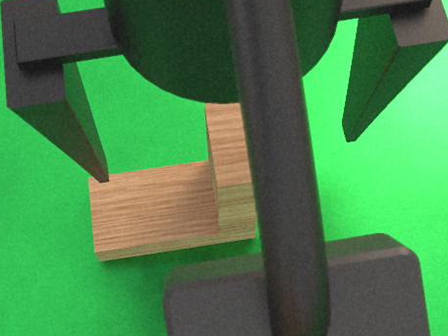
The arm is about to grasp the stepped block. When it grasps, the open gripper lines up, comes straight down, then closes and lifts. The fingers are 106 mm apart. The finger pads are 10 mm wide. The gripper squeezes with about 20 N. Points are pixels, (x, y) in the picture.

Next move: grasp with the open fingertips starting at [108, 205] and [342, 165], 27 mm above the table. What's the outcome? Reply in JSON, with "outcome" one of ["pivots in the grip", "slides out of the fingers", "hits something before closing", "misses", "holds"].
{"outcome": "holds"}
